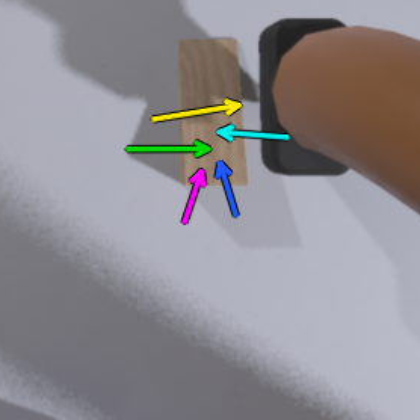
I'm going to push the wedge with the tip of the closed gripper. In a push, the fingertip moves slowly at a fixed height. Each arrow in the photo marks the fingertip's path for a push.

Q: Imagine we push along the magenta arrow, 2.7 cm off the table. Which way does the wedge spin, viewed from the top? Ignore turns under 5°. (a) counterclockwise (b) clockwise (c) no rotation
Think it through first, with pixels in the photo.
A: The push goes from (184, 221) to (201, 171).
In the photo, it goes mostly up.
The center of mass is at (211, 130).
The push's line passes through the center of mass.
Pushing up, through the center of mass, slides it with almost no turn.
Answer: c
